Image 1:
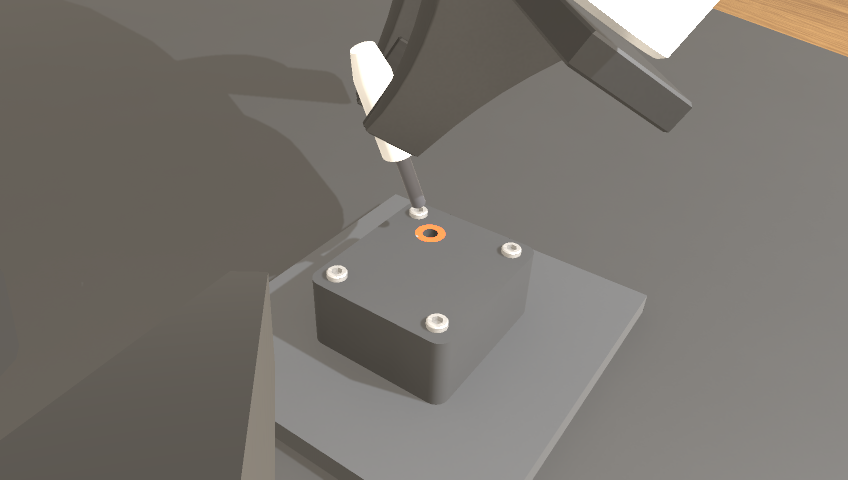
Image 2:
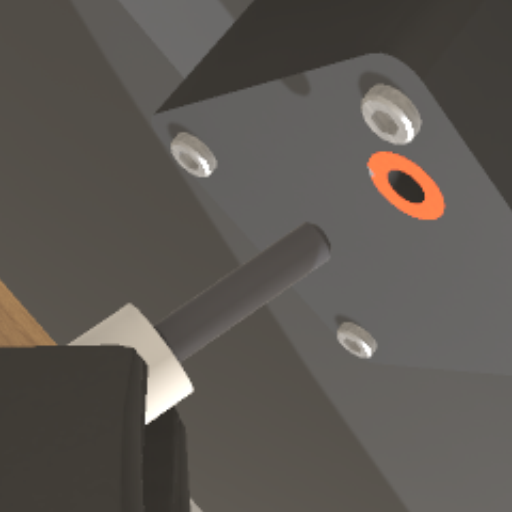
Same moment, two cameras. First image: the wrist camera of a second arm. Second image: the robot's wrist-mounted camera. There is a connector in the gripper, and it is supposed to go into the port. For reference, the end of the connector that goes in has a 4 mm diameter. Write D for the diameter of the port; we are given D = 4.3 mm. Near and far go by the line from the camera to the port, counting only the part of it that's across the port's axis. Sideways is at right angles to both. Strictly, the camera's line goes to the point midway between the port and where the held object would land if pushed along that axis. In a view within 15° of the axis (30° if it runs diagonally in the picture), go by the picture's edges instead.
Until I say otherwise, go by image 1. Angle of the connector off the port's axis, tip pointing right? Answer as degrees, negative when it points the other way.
18
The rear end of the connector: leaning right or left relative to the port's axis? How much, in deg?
left, 18 deg
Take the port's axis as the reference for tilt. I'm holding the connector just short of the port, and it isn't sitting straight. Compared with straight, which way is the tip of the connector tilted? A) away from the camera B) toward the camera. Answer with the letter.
A
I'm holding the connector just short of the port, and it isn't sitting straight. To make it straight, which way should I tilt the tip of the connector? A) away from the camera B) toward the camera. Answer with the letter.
B
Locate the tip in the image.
(419, 205)
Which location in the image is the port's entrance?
(430, 233)
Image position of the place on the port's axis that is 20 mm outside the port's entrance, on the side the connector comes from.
(433, 170)
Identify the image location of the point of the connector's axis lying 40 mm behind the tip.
(372, 74)
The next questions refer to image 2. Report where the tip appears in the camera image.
(322, 237)
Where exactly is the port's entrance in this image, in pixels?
(406, 186)
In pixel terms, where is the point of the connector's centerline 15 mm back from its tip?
(188, 328)
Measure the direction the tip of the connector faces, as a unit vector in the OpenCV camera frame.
[0.77, -0.60, 0.22]
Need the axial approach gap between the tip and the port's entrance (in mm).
9.3 mm
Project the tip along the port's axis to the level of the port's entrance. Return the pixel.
(376, 166)
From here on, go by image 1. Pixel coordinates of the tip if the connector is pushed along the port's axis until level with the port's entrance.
(418, 233)
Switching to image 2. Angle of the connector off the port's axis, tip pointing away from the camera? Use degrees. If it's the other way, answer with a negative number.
-7
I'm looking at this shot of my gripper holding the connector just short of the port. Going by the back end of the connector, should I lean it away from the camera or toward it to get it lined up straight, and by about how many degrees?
Toward the camera, 7°
